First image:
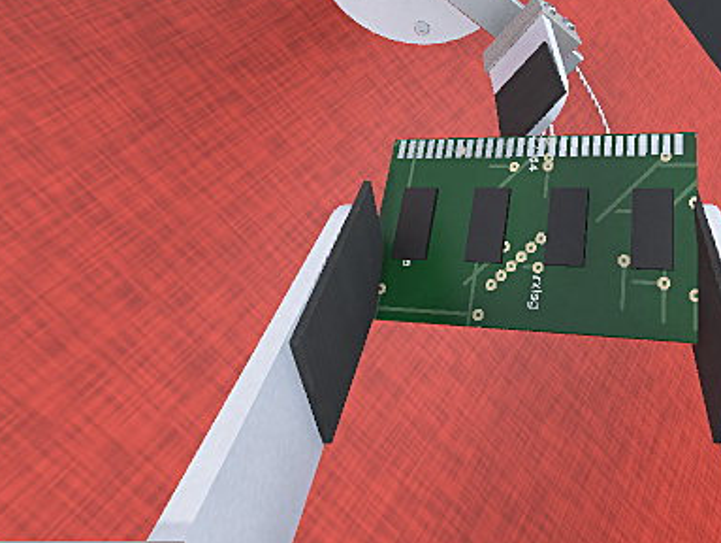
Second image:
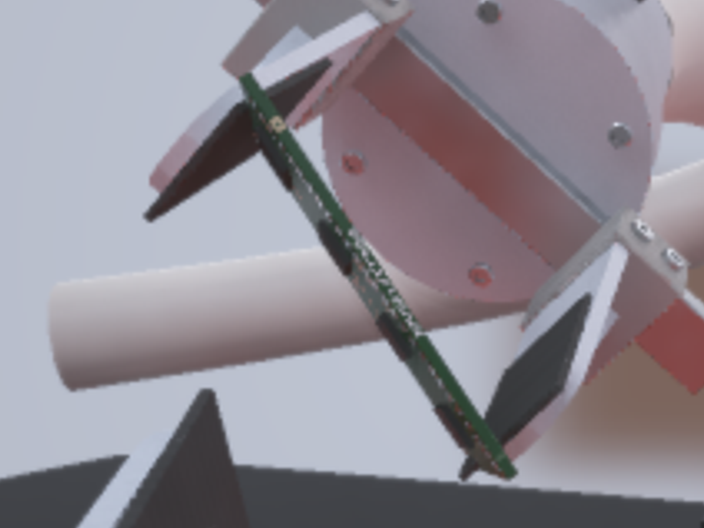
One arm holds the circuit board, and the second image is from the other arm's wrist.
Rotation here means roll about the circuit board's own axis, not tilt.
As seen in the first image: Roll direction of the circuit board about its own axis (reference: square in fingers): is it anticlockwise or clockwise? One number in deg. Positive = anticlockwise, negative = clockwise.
16

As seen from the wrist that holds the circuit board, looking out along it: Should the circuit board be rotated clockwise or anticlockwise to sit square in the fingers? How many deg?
16° clockwise

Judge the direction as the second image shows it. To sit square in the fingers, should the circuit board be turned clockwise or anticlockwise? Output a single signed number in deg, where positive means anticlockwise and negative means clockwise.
16
